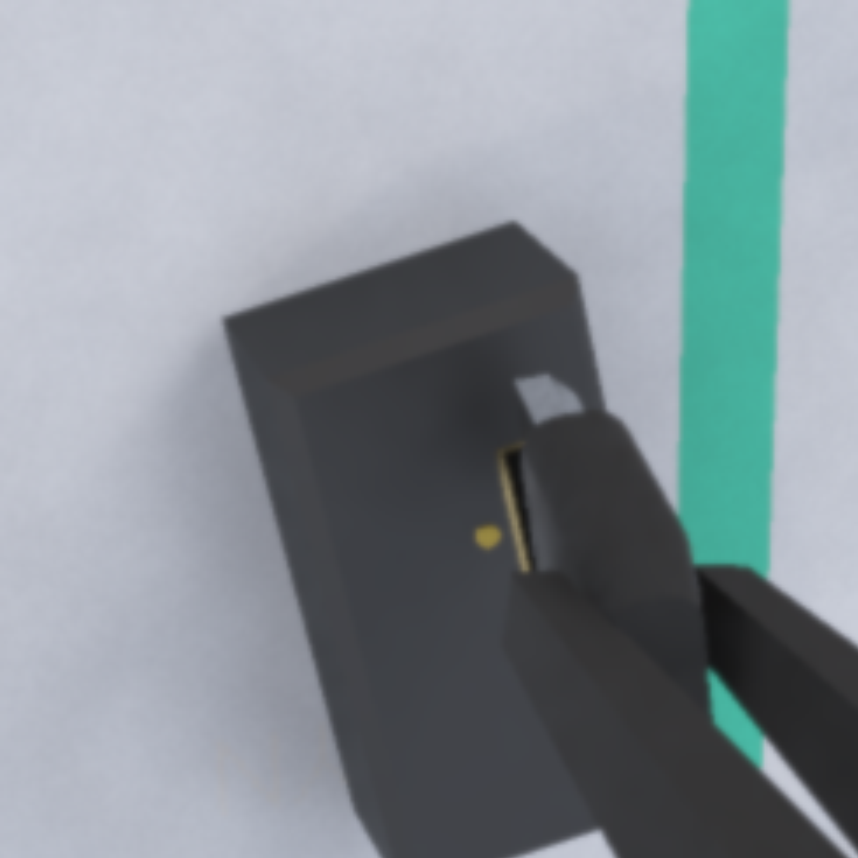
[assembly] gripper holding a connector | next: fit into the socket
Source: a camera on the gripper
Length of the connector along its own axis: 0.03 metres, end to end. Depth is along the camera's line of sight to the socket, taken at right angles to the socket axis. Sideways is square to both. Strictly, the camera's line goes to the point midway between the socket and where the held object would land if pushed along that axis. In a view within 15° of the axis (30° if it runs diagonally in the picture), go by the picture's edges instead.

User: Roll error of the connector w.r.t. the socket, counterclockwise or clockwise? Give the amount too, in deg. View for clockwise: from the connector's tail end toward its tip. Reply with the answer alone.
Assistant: 4° clockwise

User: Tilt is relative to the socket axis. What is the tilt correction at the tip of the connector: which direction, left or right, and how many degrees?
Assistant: Left, 10°

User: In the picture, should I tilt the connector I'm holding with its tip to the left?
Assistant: Yes

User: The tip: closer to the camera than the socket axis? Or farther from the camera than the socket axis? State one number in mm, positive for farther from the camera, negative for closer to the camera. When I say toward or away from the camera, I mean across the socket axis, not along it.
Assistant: -8.4

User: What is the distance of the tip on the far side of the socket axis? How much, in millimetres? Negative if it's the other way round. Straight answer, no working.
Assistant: -8.4

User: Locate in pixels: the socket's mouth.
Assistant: (544, 515)

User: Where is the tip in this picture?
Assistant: (551, 447)

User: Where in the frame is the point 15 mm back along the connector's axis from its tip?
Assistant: (604, 553)

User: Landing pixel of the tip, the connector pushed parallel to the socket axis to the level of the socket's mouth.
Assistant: (527, 421)
